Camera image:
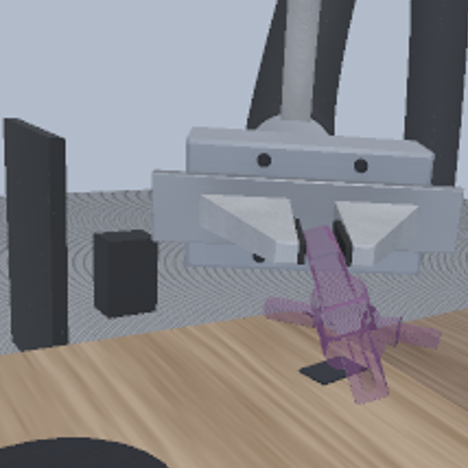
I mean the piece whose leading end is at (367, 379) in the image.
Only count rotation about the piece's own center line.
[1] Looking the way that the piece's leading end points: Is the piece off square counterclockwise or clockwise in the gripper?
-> clockwise
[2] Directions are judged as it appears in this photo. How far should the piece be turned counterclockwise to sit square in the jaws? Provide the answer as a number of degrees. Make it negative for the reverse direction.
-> -19
